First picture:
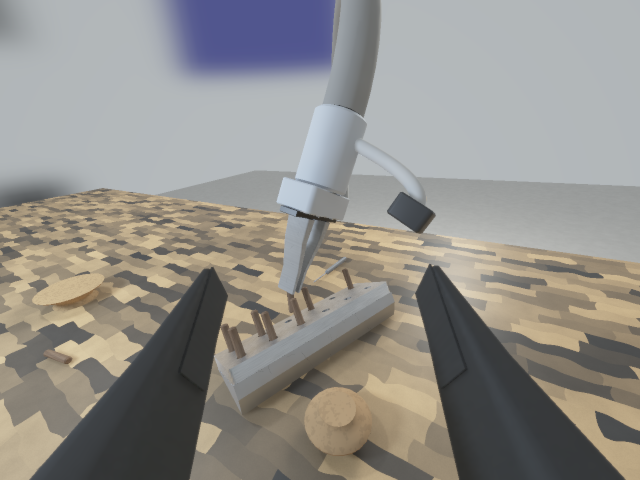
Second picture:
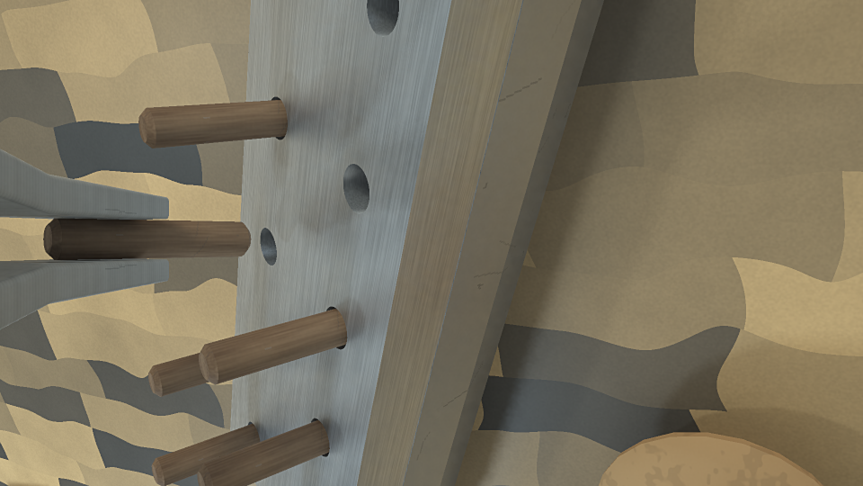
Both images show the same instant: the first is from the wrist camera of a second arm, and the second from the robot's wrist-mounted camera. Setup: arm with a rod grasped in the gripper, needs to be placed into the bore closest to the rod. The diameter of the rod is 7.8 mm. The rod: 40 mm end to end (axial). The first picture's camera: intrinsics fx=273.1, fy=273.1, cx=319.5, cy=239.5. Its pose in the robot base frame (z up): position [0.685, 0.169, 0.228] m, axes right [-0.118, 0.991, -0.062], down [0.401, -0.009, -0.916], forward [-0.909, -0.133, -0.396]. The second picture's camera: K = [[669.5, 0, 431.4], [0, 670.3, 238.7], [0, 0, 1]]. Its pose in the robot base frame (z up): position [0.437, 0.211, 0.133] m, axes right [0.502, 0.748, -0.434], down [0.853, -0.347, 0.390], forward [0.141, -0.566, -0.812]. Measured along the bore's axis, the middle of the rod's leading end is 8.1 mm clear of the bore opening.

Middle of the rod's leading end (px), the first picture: (292, 312)
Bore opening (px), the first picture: (288, 321)
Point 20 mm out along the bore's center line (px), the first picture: (282, 304)
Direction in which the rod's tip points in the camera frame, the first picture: [0.12, 0.99, -0.08]
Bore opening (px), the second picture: (268, 246)
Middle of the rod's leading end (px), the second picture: (244, 239)
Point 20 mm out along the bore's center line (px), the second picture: (184, 263)
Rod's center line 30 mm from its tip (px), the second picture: (104, 239)
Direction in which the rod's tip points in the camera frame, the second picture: [0.70, 0.00, 0.71]
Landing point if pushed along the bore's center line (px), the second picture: (278, 233)
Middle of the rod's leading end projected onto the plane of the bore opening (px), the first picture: (294, 319)
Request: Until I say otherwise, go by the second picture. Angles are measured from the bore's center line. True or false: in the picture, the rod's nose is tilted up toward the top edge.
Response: False
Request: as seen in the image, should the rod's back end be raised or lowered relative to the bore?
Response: it should be lowered.
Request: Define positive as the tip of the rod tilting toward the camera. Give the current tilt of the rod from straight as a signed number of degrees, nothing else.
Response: -10
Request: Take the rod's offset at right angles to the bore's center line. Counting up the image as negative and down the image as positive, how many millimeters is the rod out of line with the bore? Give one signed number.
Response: -3 mm
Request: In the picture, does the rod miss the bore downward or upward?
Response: It misses upward in the picture.
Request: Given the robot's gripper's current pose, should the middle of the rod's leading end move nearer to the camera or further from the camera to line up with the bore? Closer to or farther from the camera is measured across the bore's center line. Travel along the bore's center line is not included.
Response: Further
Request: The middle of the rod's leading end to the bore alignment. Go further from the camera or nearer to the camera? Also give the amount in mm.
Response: Further, 8 mm
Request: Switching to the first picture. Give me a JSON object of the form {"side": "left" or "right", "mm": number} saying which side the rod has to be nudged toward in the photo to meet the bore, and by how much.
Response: {"side": "left", "mm": 8}
